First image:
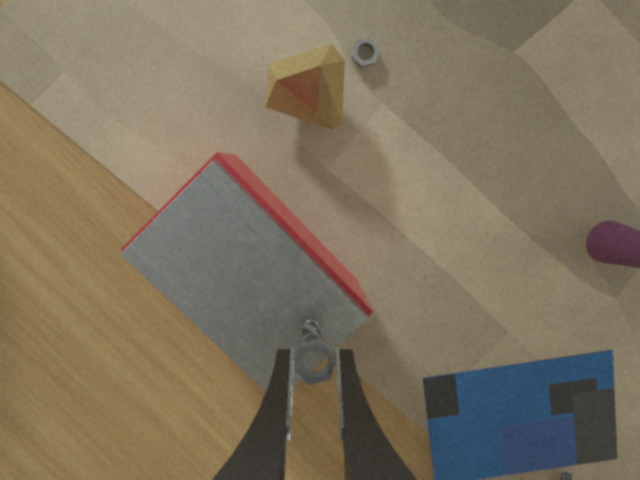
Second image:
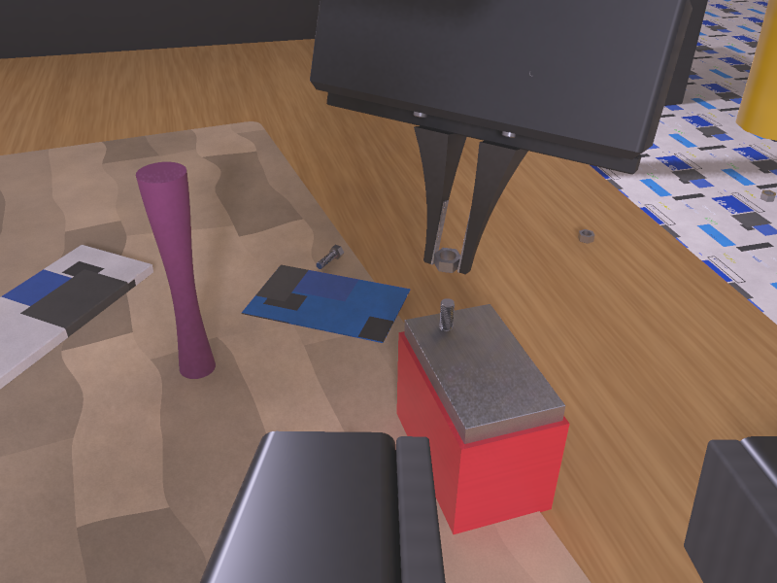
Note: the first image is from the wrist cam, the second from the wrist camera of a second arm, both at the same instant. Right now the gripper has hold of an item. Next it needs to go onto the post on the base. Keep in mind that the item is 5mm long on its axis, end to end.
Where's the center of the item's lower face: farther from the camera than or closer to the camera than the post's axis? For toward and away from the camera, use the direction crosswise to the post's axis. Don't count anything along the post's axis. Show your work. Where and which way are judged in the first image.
The first image: leading end at (314, 358), post at (312, 342)
The second image: leading end at (447, 265), post at (447, 302)
Let g be the gap along the axis, d the offset away from the first image's camera, and s the offset to the right in the first image
s ≈ 0.4 mm
In the first image it looks 3.9 mm out along the axis: 0.34 g + 0.94 d = 3.9
In the second image it looks 14.9 mm out along the axis: 0.81 g + 0.56 d + 0.15 s = 14.9
Solving: g = 20.6 mm, d = -3.3 mm
Answer: closer
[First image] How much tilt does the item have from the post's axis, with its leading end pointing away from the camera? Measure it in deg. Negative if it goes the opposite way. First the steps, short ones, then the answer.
If it were straight, the item would be seen about 22° from end-on
It's seen about 16° from end-on
Its tail end leans 22 - 16 = 6° closer to the camera, so its leading end points farther from the camera
Answer: 6
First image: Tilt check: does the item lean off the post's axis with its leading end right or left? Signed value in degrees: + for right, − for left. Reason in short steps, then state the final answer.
Leading end at (314, 358)
10 mm back along its center line: (314, 369)
If it were straight, that would be at (316, 374)
The difference has a component of 1.0 px left
At about 4.24 px/mm, that's 1.0 / 4.24 = 0.2 mm
Its tail end leans asin(0.2 / 10) = 1° that way, so its leading end points right
Answer: 1
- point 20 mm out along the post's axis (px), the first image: (314, 369)
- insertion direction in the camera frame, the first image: [-0.02, -0.18, 0.98]
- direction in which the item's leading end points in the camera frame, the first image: [0.01, -0.08, 1.00]
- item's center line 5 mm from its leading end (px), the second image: (447, 255)
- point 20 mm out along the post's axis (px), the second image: (450, 262)
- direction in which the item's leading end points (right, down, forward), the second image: [0.00, 0.75, 0.66]
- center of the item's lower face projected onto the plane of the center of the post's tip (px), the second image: (444, 306)
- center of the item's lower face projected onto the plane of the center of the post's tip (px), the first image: (312, 332)
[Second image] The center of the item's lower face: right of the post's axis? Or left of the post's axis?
left
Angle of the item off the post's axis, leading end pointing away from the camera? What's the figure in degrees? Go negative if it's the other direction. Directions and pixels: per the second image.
6
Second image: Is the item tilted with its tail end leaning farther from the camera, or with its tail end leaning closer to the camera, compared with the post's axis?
closer
